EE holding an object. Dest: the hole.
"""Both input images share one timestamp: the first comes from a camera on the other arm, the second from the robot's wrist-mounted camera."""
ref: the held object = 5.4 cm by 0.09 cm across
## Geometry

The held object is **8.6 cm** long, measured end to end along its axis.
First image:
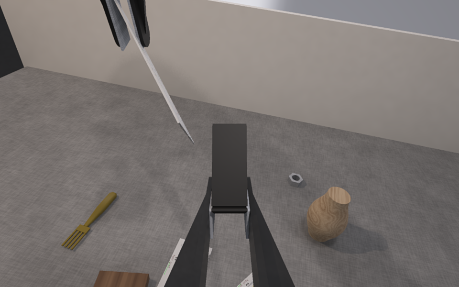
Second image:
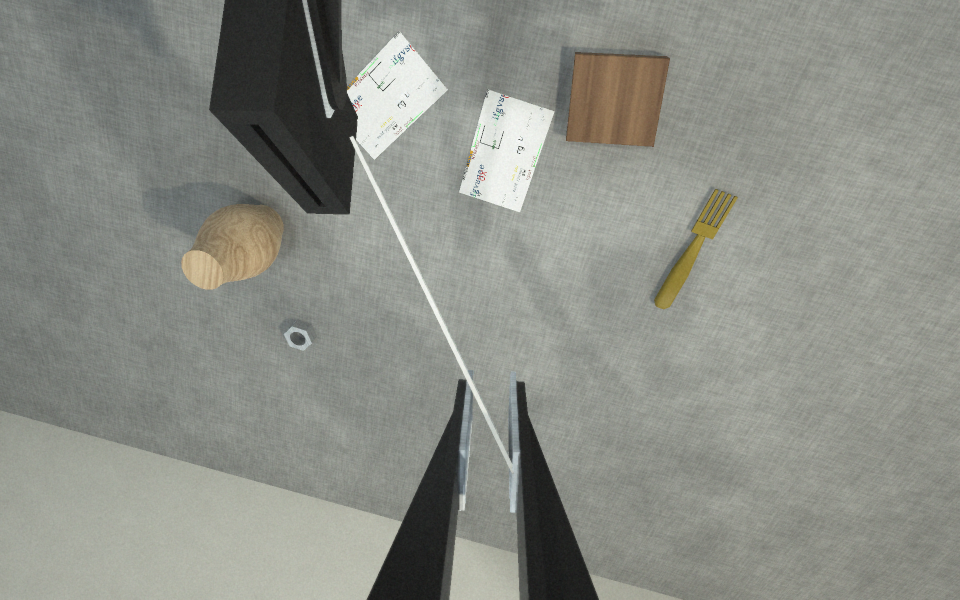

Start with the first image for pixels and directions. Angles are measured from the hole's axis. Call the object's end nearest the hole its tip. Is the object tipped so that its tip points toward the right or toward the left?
Its tip points toward the right.

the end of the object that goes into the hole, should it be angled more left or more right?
left

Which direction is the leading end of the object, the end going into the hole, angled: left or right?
right

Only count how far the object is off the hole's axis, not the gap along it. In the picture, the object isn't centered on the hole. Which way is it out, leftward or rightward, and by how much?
Leftward, 23.6 mm
